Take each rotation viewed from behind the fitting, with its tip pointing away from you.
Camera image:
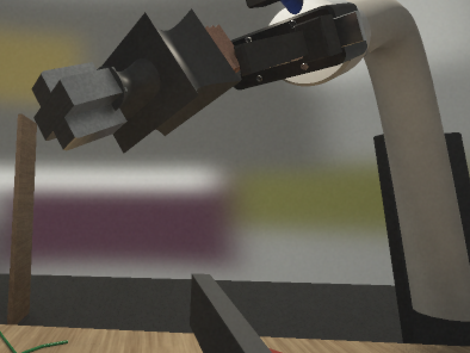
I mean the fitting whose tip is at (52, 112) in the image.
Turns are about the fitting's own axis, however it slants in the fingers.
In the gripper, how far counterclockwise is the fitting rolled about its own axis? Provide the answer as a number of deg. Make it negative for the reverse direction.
-19.5
